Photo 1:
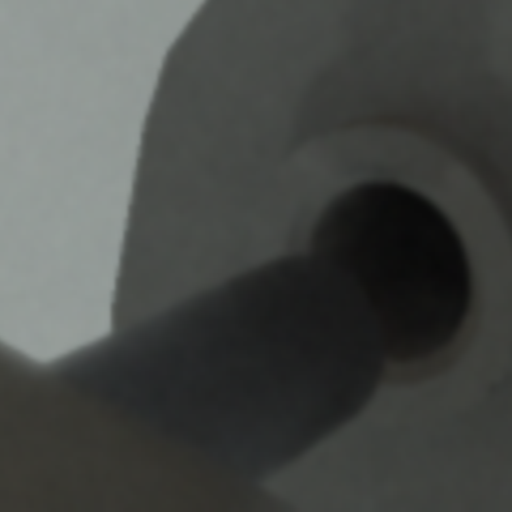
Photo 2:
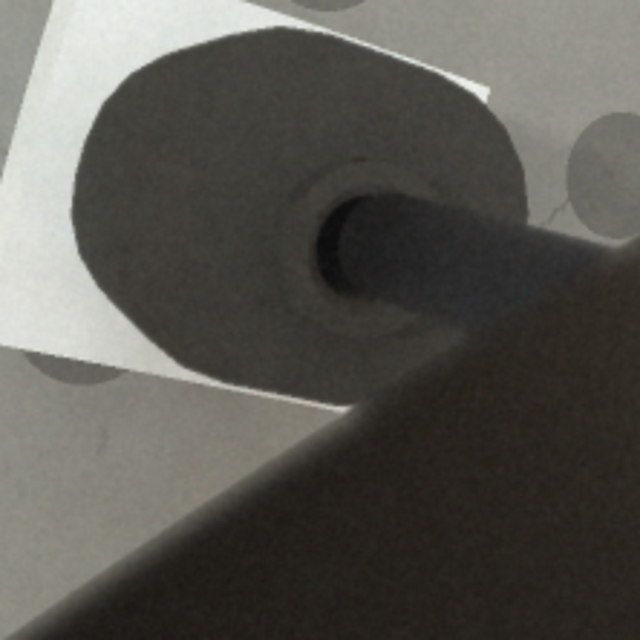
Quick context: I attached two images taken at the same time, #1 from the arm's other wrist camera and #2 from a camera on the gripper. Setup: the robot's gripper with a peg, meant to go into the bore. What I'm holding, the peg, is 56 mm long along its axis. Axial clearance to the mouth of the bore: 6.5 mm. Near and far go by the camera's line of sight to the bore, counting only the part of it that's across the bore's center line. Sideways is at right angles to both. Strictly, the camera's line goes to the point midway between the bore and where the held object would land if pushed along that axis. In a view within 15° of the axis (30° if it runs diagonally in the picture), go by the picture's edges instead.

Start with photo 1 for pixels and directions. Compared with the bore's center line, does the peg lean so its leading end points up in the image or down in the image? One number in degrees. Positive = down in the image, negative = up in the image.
1

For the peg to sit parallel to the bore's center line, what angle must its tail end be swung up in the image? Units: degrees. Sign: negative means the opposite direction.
-1

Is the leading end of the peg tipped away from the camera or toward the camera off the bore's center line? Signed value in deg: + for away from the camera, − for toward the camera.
2

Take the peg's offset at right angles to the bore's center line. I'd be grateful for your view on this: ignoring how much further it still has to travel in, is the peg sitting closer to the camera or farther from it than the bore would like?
farther

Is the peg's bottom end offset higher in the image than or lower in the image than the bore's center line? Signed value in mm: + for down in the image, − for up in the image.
0.7

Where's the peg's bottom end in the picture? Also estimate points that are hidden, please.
(310, 338)

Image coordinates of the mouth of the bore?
(382, 274)

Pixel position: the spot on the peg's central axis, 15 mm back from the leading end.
(177, 414)

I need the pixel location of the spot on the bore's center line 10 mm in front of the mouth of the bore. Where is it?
(304, 320)

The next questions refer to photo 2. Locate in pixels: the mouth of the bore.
(371, 250)

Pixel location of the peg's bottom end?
(384, 243)

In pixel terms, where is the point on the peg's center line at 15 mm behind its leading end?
(491, 280)

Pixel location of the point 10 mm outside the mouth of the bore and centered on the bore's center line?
(425, 267)

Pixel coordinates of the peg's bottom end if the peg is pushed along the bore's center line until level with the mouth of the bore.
(352, 233)

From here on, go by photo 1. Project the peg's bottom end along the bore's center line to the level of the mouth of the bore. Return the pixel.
(360, 307)

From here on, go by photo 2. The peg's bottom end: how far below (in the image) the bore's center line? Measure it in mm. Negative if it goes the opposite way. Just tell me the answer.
-0.7
